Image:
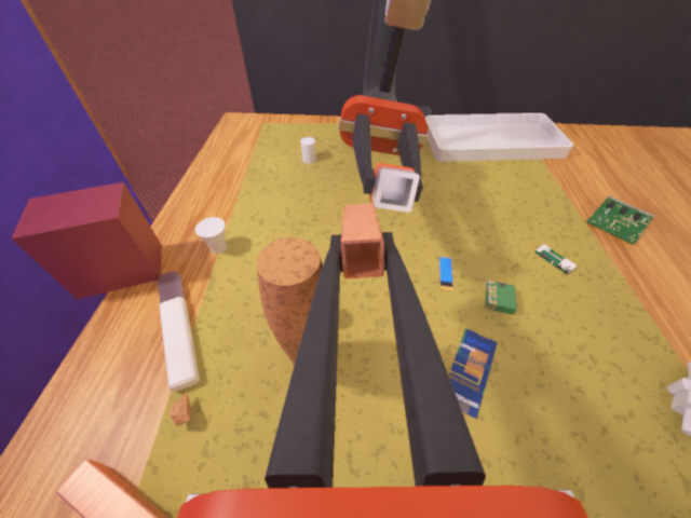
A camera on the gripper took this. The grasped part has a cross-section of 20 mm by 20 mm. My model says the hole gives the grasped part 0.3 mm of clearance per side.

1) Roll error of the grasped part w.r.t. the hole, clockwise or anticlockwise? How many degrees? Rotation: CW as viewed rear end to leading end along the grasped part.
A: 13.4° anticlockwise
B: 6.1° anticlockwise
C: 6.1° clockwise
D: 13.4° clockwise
A
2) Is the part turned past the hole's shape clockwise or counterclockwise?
counterclockwise
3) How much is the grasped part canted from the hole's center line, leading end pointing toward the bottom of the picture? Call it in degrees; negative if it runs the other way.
-1.4
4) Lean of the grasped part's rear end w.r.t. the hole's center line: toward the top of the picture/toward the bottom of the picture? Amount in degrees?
Down, 1.4°
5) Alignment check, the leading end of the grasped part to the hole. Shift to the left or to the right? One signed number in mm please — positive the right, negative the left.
+28
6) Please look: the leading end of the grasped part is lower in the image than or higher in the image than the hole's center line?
Lower
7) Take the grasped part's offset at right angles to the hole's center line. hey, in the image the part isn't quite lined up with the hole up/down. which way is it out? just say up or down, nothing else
down
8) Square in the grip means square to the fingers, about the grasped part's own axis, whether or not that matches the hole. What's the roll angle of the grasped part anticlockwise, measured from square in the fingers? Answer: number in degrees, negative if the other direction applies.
+0.3
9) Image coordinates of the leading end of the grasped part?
[359, 218]
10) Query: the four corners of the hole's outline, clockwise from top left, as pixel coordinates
[385, 174], [413, 179], [407, 207], [379, 202]
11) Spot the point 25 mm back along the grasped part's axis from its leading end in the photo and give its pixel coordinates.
[360, 231]
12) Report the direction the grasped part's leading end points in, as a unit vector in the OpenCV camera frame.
[0.02, -0.40, 0.92]
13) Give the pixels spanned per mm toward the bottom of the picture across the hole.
1.4
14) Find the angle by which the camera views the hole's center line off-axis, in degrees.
14.5°
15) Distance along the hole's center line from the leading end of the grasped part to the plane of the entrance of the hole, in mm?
Unclear from nearly end-on: probably 18 to 44 mm. A side view would settle it.
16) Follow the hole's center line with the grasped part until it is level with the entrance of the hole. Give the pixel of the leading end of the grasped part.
[357, 210]
